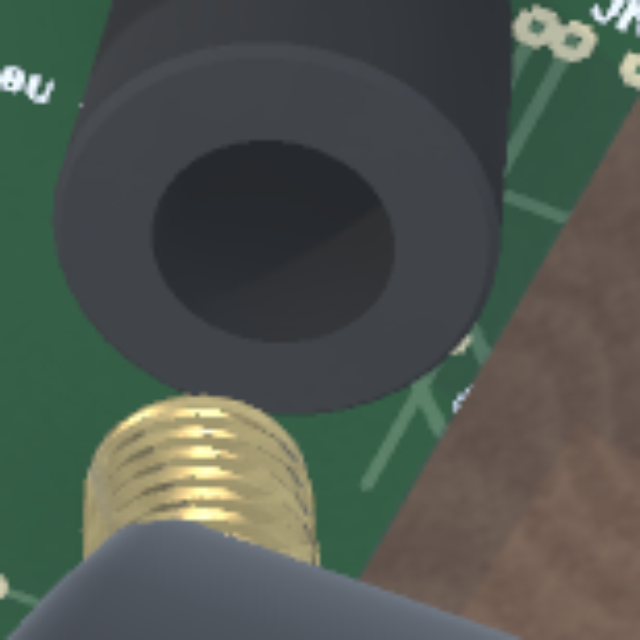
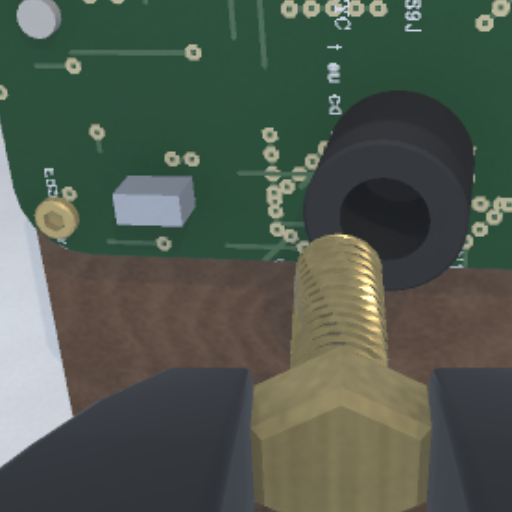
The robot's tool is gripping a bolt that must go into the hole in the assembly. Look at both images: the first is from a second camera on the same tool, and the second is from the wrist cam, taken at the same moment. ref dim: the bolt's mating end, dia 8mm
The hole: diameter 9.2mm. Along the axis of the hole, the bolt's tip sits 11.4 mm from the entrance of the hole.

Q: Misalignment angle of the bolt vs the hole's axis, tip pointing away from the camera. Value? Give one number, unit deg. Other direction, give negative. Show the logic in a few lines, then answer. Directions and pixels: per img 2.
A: If it were straight, the bolt would be seen about 30° from end-on
It's seen about 34° from end-on
Its tail end leans 34 - 30 = 4° further from the camera, so its tip points nearer to the camera
So: -4
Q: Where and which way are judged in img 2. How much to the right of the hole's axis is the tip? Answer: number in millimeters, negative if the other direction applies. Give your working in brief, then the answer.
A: Tip at (338, 268), hole at (384, 219)
Gap along the axis ≈ 11.4 mm
Pushed straight in, it lands at (355, 215)
Its miss has a component of 29.1 px to the left
Scale that way ≈ 9.94 px/mm
Offset = 29.1 / 9.94 = 2.9 mm
So: -2.9
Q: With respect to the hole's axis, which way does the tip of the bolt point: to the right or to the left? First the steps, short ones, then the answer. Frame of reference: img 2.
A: Tip at (338, 268)
20 mm back along its center line: (340, 416)
If it were straight, that would be at (297, 395)
The difference has a component of 47.2 px to the right
At about 13.45 px/mm, that's 47.2 / 13.45 = 3.5 mm
Its tail end leans asin(3.5 / 20) = 10° that way, so its tip points to the left
So: left
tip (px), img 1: (197, 485)
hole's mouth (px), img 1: (272, 244)
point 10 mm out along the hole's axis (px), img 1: (242, 405)
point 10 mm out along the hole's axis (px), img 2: (372, 266)
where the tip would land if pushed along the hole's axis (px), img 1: (235, 299)
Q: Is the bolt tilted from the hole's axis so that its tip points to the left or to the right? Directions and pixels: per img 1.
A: left
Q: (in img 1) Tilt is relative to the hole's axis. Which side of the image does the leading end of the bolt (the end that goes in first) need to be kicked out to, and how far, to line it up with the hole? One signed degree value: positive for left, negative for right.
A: -7°
